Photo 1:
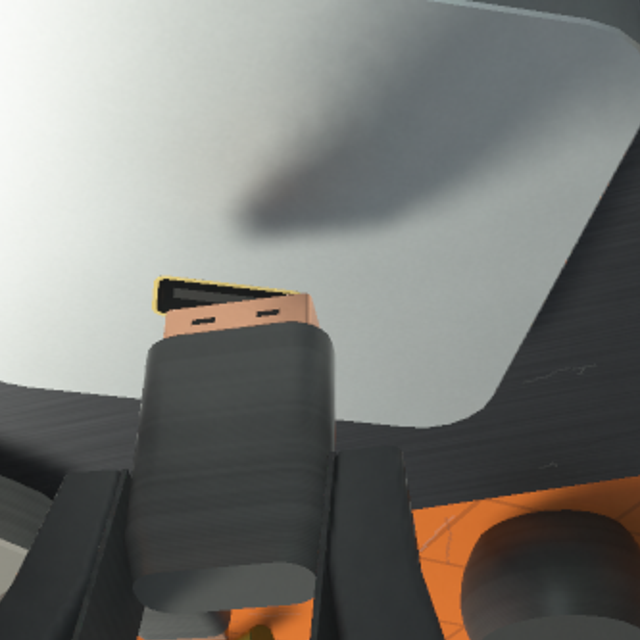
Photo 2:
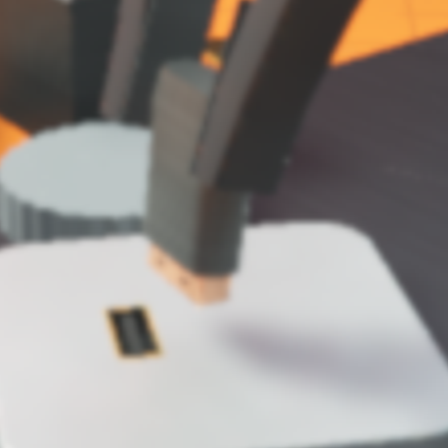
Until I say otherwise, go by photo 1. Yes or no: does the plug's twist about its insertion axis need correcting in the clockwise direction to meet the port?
Yes

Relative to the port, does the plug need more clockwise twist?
Yes.

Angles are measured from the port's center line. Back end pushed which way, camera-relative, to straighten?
Away from the camera.

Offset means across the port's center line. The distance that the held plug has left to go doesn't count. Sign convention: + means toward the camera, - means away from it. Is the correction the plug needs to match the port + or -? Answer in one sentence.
The correction is -.

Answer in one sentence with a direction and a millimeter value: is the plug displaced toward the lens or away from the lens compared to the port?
It is displaced 10.1 mm toward the lens.

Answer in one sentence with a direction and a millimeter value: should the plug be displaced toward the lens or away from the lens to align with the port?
It should be displaced 10.1 mm away from the lens.

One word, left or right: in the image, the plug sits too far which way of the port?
right

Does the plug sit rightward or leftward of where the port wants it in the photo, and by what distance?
Rightward, 2.3 mm
